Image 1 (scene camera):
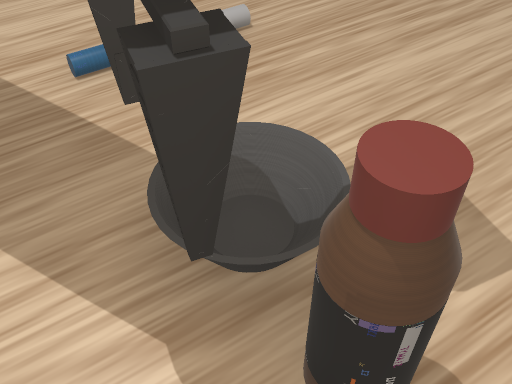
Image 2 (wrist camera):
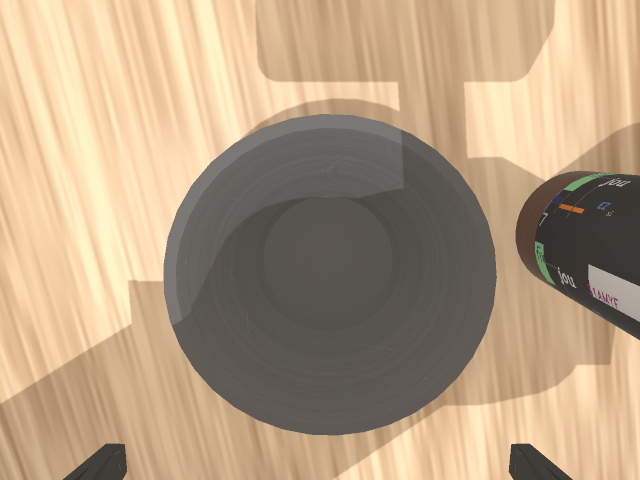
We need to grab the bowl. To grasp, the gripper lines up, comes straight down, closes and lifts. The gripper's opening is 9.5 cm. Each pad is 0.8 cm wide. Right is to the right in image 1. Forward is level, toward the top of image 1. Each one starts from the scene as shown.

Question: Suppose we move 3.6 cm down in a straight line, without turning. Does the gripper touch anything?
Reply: No

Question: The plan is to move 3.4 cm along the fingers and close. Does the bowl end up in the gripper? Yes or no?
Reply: No

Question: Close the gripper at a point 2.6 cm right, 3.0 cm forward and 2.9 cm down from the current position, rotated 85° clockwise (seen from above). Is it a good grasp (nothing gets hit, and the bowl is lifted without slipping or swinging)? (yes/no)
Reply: yes

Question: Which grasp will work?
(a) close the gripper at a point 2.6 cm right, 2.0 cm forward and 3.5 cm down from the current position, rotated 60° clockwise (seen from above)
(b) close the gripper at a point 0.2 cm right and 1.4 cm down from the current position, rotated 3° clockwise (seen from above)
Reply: (a)
